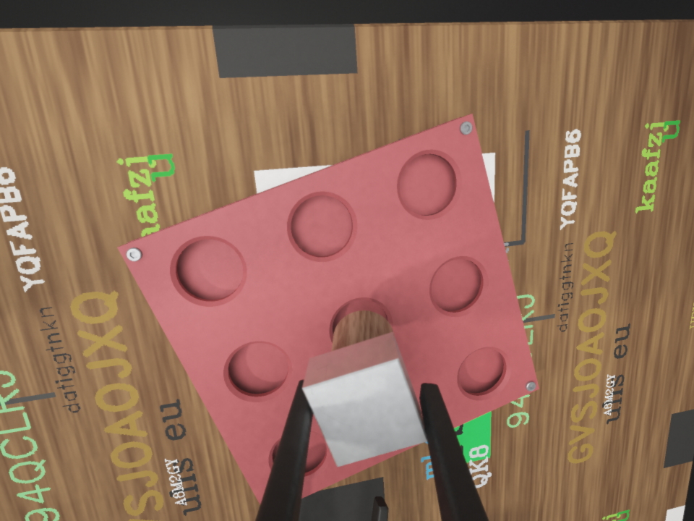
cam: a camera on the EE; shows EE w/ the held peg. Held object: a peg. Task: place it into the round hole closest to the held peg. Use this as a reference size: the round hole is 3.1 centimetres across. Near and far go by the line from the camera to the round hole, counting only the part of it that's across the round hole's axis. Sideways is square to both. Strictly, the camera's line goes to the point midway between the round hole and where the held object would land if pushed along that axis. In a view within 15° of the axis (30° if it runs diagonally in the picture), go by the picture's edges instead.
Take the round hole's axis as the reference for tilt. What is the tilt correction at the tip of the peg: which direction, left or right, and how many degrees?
Left, 11.5°
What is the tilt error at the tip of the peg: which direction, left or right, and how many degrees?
Right, 11.5°
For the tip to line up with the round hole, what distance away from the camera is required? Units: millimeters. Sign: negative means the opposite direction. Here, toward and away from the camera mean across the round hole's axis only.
8.7
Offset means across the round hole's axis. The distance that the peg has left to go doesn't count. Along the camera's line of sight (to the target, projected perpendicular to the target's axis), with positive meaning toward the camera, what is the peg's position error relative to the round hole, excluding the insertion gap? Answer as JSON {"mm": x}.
{"mm": 8.7}
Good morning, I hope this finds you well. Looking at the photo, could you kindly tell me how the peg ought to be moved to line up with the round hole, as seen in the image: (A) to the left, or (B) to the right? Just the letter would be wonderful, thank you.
B
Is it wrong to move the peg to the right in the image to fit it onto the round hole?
No
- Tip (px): (363, 338)
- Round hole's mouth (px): (361, 328)
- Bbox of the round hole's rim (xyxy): [333, 301, 389, 355]
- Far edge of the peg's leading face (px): (376, 363)
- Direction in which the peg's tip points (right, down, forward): [0.02, -0.26, 0.97]
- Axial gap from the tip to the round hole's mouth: 27.9 mm
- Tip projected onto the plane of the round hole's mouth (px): (351, 316)
